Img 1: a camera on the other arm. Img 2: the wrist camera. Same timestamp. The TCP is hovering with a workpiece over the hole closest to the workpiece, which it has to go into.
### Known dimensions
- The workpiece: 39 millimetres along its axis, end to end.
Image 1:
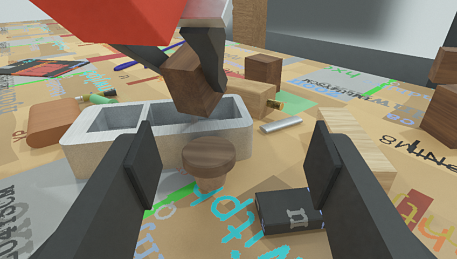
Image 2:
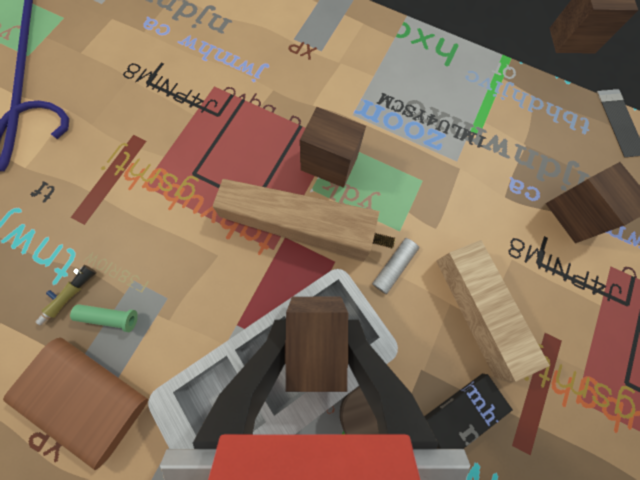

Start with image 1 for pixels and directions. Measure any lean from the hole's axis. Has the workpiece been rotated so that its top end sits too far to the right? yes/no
no
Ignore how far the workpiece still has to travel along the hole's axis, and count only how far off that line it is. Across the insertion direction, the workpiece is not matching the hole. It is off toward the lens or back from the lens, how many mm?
Back from the lens, 4 mm.
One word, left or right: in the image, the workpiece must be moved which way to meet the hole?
right
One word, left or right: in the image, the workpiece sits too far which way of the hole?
left
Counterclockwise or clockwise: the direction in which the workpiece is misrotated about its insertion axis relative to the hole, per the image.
clockwise
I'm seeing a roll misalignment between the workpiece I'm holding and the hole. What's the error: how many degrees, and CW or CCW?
35° CW
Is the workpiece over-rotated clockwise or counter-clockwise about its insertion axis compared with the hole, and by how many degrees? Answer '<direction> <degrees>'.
clockwise 35
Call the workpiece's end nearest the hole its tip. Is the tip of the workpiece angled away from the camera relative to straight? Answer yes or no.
yes
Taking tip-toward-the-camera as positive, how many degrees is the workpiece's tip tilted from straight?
-14 degrees
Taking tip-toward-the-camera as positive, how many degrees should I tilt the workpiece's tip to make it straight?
14 degrees
